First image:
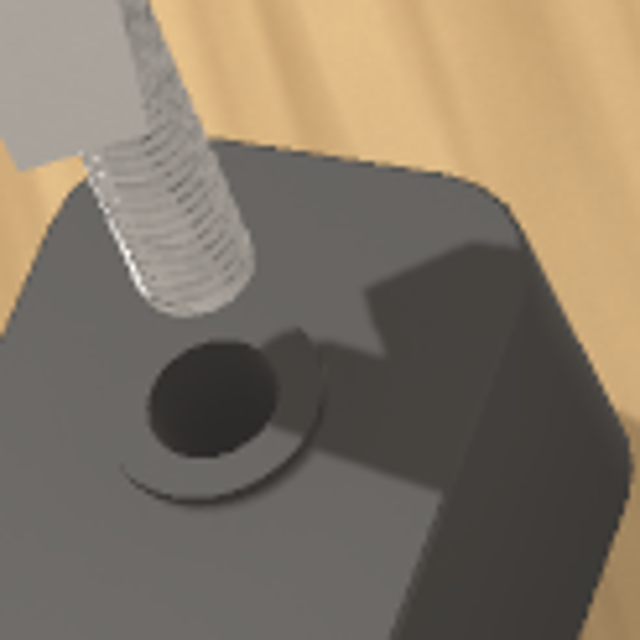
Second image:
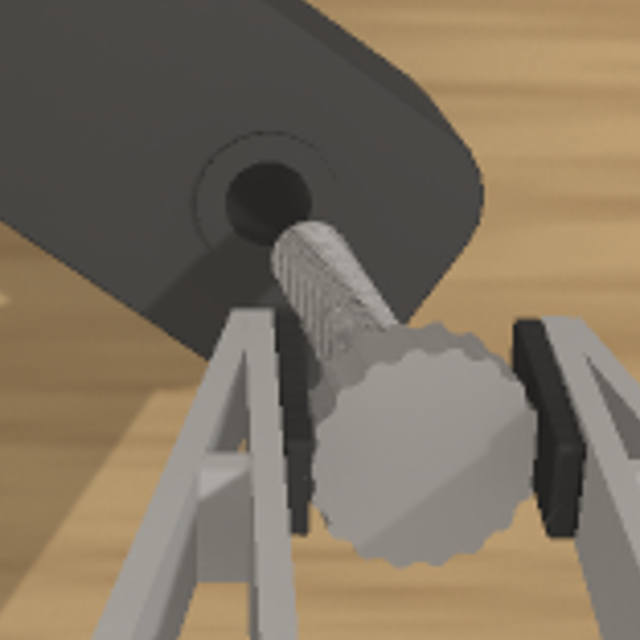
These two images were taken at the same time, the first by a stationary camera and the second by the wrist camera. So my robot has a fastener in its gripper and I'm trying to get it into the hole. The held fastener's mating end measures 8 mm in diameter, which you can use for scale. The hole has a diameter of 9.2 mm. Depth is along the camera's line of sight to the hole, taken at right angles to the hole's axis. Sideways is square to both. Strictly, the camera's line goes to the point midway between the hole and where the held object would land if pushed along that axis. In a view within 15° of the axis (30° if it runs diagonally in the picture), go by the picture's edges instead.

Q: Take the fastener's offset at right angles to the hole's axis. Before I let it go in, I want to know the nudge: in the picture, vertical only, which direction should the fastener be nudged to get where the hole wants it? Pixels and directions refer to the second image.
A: Up
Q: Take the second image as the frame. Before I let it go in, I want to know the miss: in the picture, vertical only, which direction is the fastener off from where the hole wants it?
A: Down
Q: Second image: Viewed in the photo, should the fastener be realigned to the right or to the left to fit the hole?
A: Left
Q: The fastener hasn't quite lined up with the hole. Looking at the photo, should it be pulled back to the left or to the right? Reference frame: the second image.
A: It should be pulled back to the left.
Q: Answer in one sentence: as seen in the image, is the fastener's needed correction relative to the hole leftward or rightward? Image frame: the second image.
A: Its needed correction is leftward.
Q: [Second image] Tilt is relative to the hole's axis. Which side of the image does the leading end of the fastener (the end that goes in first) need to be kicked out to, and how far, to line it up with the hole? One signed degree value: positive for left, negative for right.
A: -6°
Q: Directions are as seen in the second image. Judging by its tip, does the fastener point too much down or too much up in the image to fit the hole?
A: up
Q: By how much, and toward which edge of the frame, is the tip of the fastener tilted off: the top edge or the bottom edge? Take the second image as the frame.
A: 4° toward the top edge
